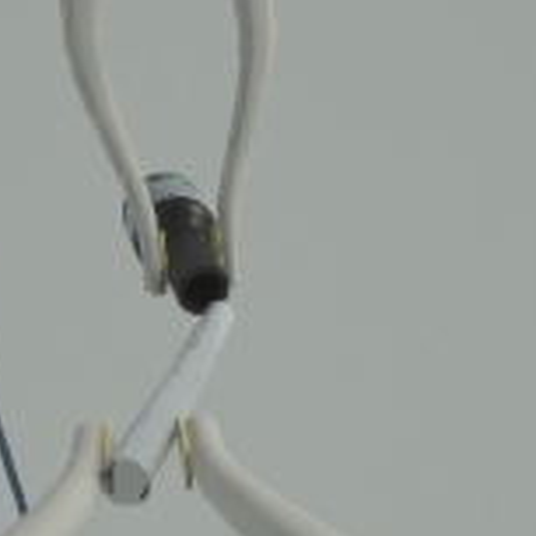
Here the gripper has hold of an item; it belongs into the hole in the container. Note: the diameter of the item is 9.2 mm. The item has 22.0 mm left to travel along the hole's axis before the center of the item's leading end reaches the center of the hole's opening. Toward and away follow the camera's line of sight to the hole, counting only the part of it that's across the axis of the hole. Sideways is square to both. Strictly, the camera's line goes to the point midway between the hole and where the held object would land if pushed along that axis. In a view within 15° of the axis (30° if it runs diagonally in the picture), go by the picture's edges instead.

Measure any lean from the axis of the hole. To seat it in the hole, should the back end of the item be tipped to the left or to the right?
right
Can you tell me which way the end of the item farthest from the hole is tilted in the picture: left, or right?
Left
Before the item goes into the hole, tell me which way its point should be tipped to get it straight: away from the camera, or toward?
Toward
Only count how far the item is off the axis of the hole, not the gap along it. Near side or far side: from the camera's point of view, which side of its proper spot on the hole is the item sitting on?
Near side
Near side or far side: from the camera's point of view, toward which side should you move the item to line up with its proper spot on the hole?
Far side
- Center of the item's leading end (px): (220, 315)
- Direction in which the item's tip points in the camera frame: [0.12, -0.35, 0.93]
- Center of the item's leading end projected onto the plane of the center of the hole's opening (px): (202, 283)
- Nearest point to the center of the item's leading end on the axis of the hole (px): (220, 323)
